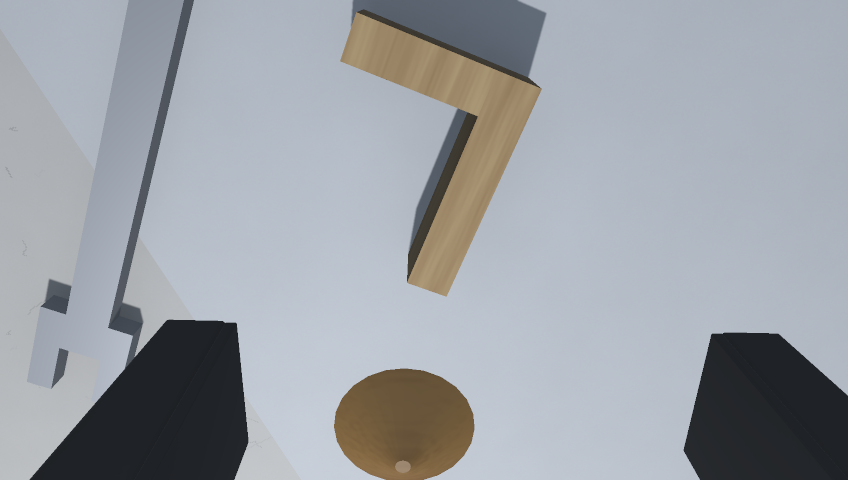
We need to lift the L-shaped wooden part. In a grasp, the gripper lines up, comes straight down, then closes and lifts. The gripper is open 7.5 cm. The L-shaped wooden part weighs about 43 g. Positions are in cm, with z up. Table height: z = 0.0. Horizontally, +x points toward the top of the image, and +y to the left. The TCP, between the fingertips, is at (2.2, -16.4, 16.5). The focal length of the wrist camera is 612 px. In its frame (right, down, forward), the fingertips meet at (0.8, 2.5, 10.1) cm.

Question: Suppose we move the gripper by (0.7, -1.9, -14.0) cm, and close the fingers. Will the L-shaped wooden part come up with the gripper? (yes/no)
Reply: yes

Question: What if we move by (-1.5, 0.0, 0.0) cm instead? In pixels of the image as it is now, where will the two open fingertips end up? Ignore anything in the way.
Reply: (253, 457) and (680, 465)

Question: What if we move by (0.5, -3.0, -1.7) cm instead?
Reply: (422, 304) and (817, 313)

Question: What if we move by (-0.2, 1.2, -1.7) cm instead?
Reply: (205, 341) and (594, 350)

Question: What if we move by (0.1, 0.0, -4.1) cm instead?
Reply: (291, 271) and (622, 279)

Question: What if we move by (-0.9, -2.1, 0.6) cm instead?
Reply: (367, 452) and (829, 461)
